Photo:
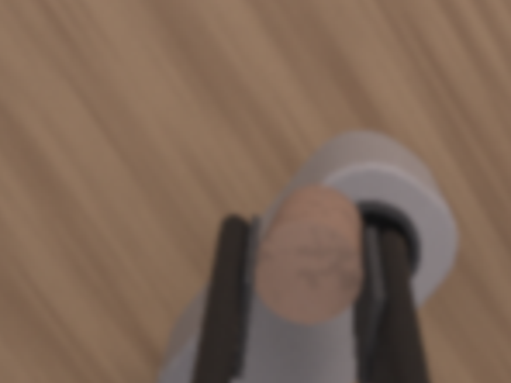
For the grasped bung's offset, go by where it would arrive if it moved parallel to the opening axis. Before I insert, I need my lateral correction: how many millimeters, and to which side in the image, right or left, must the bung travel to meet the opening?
8.5 mm, right
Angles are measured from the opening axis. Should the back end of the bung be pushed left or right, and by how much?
Right, 5.6°
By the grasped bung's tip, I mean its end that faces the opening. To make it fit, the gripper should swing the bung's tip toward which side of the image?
Left
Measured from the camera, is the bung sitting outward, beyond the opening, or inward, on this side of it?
Inward
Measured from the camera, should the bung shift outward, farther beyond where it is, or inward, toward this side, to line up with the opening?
Outward
